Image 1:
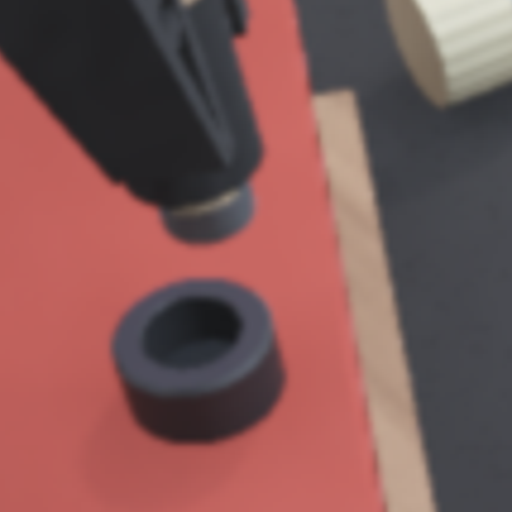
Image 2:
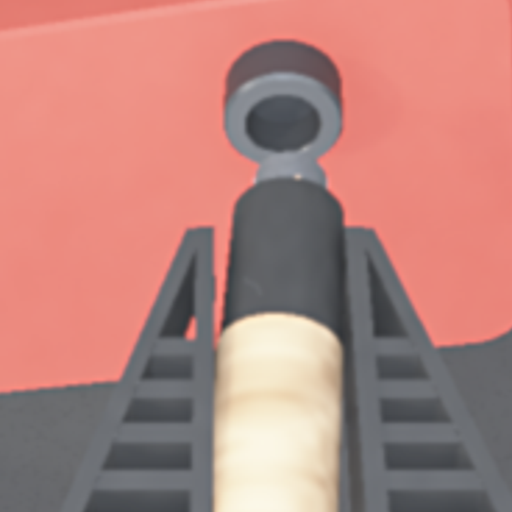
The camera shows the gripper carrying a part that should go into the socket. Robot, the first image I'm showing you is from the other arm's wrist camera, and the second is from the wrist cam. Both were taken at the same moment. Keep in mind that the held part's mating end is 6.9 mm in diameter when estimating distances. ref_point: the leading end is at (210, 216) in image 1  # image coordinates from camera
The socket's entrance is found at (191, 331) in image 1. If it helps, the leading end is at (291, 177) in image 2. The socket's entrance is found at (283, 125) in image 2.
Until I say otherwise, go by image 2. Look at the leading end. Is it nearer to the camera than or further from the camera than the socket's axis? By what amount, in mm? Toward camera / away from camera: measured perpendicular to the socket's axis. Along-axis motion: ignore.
Nearer, 3.8 mm
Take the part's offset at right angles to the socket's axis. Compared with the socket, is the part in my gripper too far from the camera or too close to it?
It's too close to the camera.
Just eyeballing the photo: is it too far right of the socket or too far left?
It's too far right.
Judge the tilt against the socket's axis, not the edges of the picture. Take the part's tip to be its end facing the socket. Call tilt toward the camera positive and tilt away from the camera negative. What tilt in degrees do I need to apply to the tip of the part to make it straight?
-3°
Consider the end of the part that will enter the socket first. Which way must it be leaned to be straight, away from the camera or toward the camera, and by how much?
Away from the camera, 3°
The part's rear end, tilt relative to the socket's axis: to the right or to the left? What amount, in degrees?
Left, 3°
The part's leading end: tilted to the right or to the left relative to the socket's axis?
Right
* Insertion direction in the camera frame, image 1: [0.05, 0.68, 0.73]
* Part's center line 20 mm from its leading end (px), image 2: (279, 349)
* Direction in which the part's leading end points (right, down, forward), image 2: [0.08, -0.78, 0.62]
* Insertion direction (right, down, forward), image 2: [0.02, -0.75, 0.67]
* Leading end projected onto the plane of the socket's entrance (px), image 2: (289, 94)
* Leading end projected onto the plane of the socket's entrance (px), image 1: (241, 333)
